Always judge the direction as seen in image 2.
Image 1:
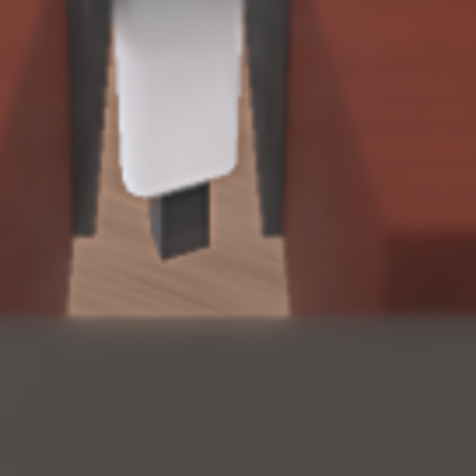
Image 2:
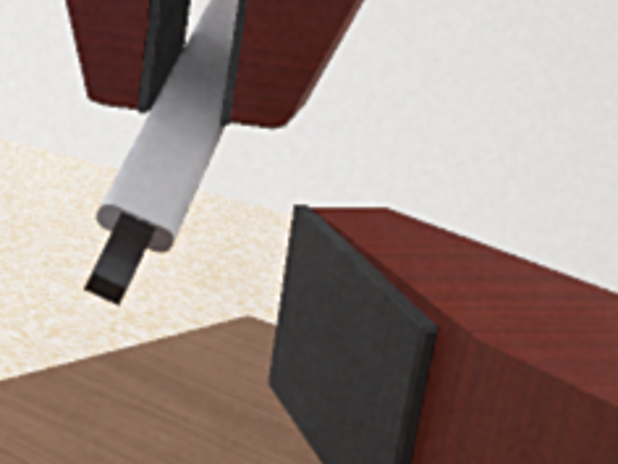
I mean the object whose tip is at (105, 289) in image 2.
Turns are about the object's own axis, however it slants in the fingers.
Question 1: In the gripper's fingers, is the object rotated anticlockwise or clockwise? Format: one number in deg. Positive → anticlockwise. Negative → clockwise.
-19
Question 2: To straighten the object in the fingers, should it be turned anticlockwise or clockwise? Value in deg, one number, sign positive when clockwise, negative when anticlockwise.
-19
